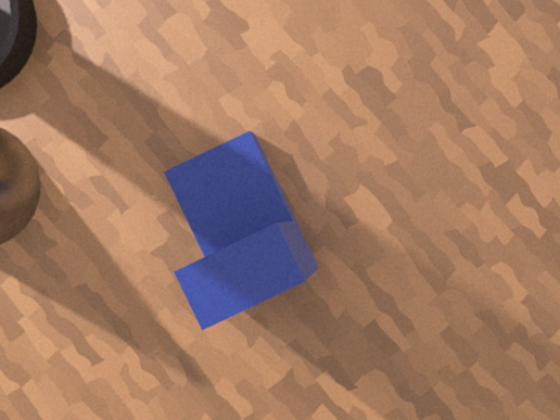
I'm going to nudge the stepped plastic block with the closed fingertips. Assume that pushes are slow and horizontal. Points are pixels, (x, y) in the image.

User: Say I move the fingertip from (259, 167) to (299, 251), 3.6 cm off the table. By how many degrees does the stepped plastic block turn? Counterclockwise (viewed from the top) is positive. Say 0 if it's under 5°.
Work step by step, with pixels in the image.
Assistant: In the image, it goes mostly down.
The center of mass is at (247, 247). Projected to the push's height, it's at (243, 248).
The push's line passes right of the center of mass.
Pushing down, right of the center of mass, turns it clockwise.
Answer: -29
